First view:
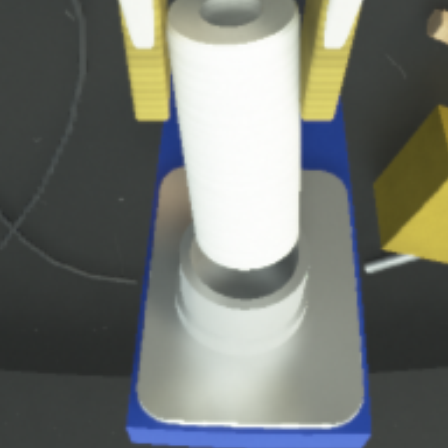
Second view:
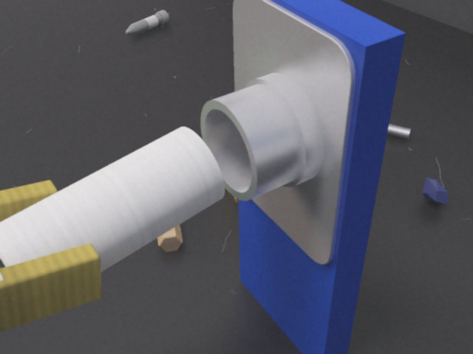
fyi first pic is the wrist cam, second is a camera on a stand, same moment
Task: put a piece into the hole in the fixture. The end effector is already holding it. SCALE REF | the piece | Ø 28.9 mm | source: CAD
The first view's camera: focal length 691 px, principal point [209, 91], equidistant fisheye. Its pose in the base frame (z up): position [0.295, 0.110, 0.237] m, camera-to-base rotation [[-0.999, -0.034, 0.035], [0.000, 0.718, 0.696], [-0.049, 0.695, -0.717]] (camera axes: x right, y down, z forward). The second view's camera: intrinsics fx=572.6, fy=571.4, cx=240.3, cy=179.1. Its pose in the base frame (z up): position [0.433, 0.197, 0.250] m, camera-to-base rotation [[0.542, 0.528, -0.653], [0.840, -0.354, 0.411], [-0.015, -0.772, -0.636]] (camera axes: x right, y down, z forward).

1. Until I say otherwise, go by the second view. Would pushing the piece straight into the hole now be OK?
Not yet. Tilt the piece's rear end 8° toward the top of the picture, pivoting on its tip. Then slide it straight in.
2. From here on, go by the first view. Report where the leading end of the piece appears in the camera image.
[247, 227]
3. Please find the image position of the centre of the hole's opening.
[244, 252]
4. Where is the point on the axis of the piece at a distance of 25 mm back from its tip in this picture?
[242, 164]
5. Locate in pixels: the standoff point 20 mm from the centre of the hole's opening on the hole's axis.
[247, 212]
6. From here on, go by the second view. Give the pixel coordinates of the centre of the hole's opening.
[227, 151]
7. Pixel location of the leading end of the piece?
[199, 163]
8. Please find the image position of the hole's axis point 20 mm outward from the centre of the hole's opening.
[177, 170]
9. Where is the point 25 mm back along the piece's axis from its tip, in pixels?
[139, 198]
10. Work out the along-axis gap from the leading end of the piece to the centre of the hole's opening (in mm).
11.2 mm
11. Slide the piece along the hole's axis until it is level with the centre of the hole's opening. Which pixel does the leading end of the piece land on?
[227, 153]
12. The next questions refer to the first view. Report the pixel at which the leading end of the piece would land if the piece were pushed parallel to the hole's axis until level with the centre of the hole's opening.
[245, 249]
